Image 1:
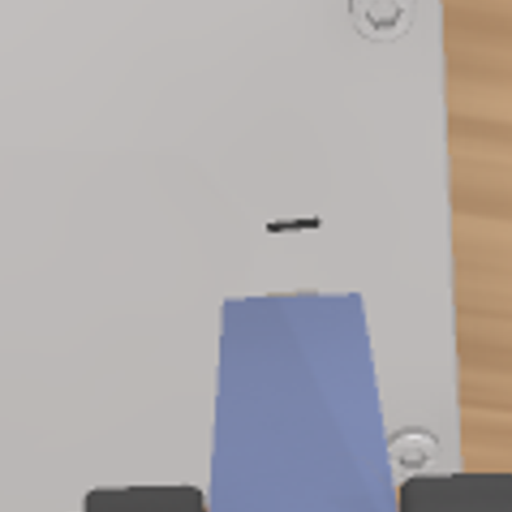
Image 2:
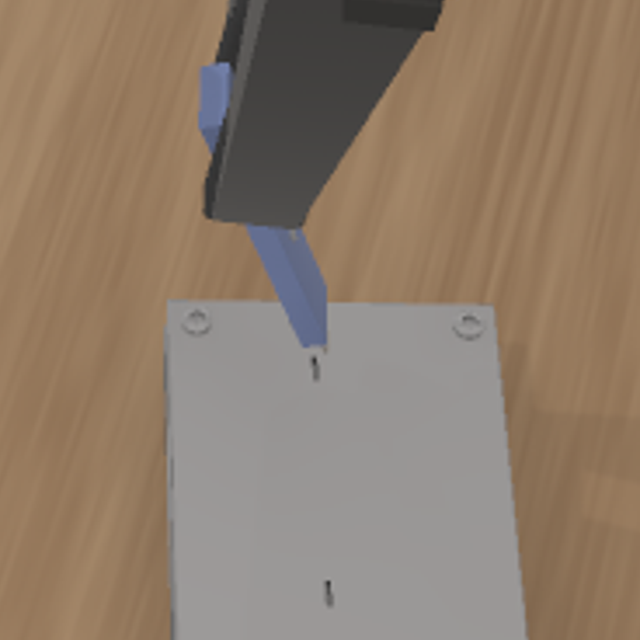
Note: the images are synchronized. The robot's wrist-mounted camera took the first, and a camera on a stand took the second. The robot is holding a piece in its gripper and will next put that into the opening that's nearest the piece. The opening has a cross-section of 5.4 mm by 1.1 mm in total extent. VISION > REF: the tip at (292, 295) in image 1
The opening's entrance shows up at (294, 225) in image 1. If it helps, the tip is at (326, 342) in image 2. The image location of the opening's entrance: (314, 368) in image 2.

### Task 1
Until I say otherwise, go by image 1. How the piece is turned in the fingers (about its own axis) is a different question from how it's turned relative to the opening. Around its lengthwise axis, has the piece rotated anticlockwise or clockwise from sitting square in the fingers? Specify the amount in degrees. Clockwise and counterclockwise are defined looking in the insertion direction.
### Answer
0°

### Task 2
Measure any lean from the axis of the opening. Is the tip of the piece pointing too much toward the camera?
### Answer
No

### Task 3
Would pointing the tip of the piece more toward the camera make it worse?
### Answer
No

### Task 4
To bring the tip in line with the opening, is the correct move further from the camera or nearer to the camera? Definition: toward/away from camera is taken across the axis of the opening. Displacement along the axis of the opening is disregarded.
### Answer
Nearer

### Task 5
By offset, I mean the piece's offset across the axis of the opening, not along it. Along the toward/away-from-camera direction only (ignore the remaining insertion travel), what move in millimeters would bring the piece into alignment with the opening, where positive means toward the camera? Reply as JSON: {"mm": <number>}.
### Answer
{"mm": 1}
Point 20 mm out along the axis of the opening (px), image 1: (306, 346)
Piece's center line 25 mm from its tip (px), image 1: (295, 372)
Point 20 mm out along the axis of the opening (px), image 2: (328, 311)
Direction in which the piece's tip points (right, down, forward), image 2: [0.36, 0.48, 0.80]
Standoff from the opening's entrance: 0.011 m
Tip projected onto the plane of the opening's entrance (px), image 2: (319, 372)
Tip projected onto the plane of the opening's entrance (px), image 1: (286, 232)
